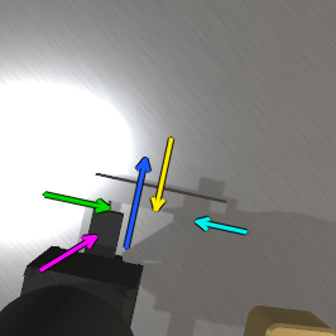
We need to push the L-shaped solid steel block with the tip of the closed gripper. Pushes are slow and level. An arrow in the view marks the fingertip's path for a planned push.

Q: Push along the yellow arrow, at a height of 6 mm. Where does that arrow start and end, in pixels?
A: From (171, 139) to (156, 209)

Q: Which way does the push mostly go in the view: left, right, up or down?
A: down

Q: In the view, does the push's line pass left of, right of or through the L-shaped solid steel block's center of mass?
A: Right of it

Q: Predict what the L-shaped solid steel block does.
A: It slides, and turns clockwise by about 20° (seen from above).
